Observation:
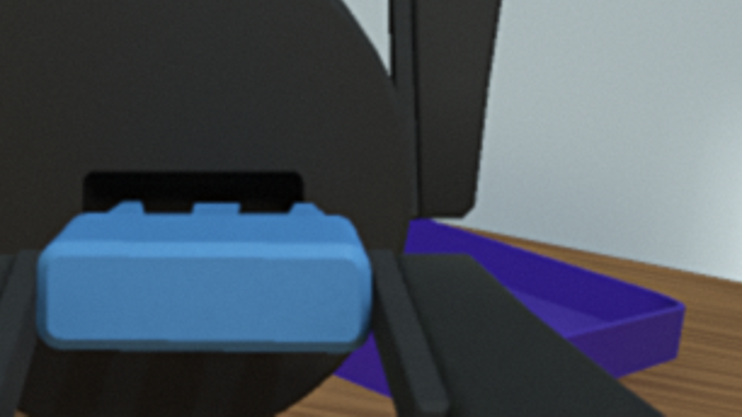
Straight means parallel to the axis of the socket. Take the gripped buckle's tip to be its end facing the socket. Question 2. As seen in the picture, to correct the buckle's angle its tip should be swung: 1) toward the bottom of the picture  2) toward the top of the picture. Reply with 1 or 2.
2

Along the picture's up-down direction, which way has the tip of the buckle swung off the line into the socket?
Downward

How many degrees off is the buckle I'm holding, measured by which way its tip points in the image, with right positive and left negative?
2°

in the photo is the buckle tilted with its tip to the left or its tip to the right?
right

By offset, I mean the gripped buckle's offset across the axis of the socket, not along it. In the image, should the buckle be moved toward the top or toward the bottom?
Top

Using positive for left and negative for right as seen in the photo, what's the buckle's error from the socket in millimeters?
-2.7 mm

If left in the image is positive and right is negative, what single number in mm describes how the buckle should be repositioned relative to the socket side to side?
+2.7 mm
